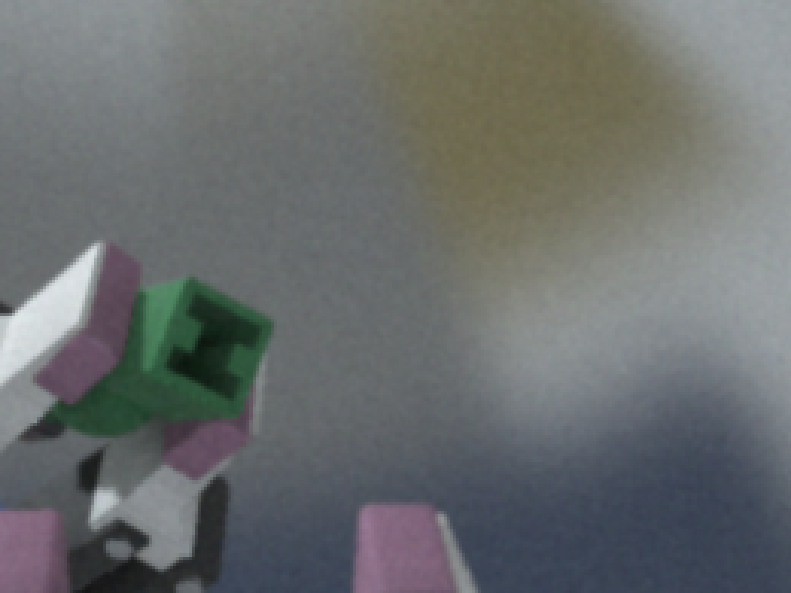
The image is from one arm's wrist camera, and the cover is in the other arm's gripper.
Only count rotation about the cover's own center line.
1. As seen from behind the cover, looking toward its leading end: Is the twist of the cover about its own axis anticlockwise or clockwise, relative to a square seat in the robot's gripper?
clockwise
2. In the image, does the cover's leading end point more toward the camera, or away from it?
toward
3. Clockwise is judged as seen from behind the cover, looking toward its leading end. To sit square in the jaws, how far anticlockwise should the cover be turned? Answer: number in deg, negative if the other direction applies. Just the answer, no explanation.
6
